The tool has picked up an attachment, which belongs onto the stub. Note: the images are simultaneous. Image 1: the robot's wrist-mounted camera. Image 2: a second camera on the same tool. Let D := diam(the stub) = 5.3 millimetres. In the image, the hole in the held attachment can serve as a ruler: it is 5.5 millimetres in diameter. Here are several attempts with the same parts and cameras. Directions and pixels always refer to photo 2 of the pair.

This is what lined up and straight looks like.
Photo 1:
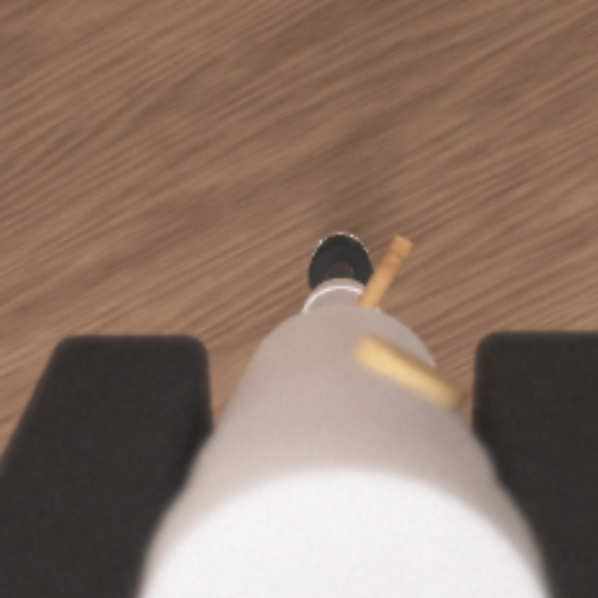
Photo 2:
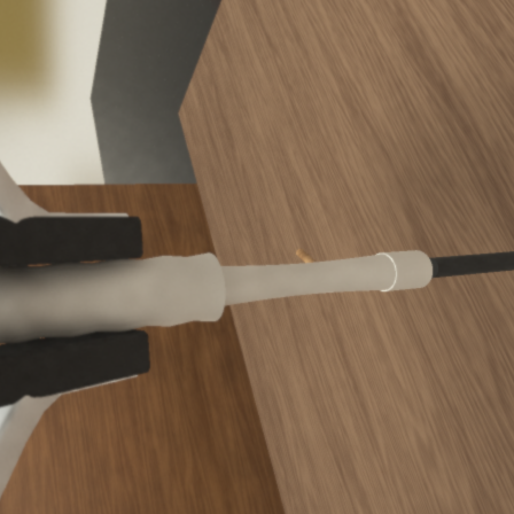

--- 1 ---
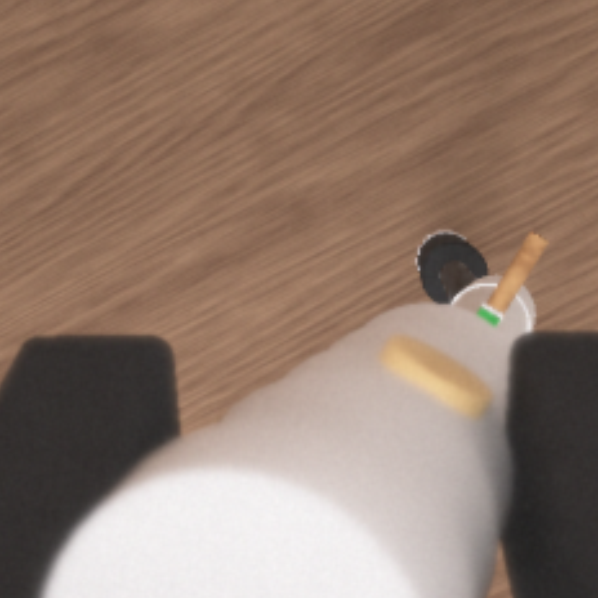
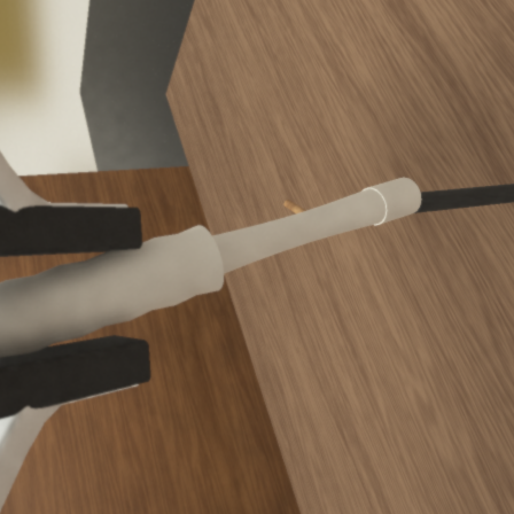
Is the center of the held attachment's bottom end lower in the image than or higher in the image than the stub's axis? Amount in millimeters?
Higher, 2 mm
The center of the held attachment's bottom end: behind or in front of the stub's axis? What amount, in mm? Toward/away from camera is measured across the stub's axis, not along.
0 mm
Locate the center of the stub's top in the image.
(413, 203)
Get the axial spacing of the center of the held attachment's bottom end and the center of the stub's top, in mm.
2 mm

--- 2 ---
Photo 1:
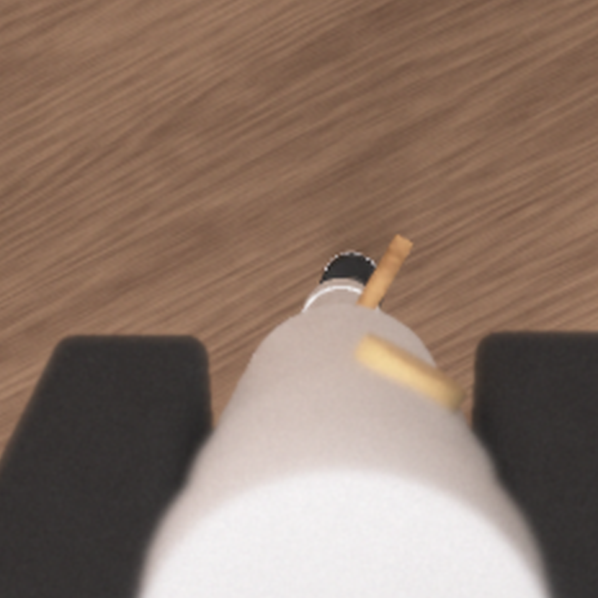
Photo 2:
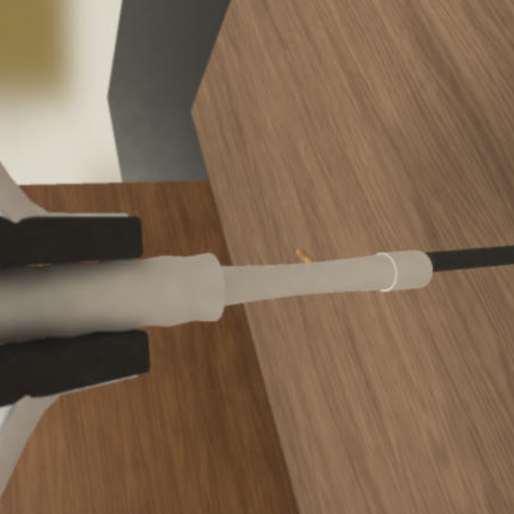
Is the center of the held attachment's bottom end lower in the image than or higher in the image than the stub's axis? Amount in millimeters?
Lower, 1 mm
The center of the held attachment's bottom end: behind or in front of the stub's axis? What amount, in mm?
0 mm
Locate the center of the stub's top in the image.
(427, 262)
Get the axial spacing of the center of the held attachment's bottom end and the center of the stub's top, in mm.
3 mm
